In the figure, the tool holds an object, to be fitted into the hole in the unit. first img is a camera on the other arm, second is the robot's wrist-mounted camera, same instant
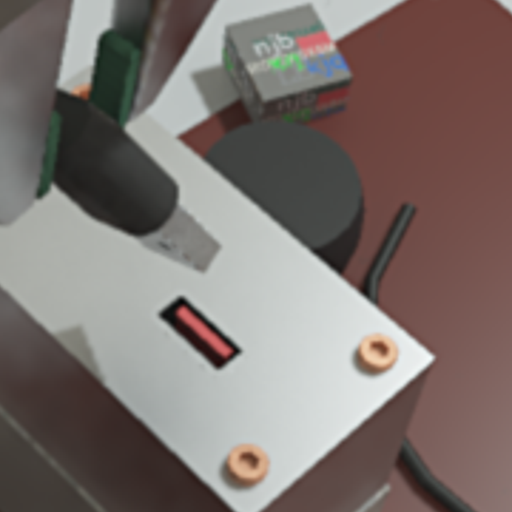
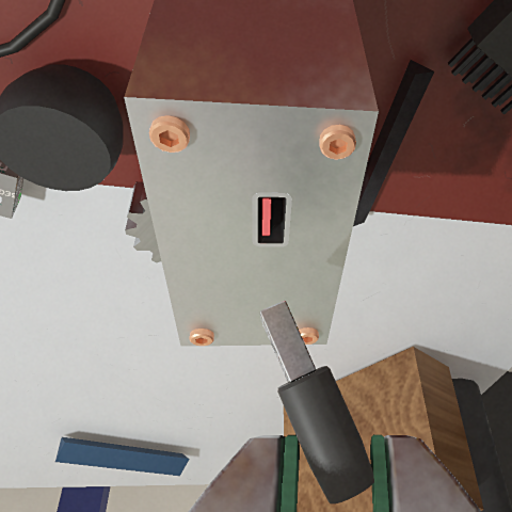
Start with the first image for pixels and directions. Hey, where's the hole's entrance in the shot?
[199, 332]
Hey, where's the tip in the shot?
[183, 246]
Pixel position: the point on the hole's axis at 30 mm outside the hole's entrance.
[213, 203]
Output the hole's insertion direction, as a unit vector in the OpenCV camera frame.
[-0.02, 0.49, 0.87]
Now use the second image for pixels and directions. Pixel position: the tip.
[272, 310]
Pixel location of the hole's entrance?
[271, 221]
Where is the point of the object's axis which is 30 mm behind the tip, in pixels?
[347, 482]
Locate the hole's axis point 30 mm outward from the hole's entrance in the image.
[272, 373]
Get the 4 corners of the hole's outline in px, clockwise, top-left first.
[257, 196], [286, 197], [283, 243], [257, 243]
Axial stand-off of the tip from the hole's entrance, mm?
16.4 mm
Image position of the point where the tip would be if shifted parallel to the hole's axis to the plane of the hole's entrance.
[271, 236]
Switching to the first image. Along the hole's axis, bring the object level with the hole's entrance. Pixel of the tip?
[177, 314]
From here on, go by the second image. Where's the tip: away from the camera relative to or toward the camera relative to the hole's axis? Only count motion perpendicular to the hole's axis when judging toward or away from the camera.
Away
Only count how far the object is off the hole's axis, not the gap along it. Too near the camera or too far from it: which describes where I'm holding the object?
Too far from it.
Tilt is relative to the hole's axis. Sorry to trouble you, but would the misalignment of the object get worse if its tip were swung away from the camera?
No
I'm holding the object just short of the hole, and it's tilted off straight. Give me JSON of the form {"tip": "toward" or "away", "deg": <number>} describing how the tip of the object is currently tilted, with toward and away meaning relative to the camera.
{"tip": "toward", "deg": 26}
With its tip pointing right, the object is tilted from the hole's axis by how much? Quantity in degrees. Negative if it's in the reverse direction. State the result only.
-23
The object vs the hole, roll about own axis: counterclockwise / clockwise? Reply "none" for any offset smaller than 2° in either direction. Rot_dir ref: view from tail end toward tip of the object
Counterclockwise
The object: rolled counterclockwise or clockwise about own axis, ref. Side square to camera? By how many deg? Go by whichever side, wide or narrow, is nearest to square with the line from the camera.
Clockwise, 3°
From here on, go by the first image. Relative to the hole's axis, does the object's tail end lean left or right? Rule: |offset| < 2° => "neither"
Left
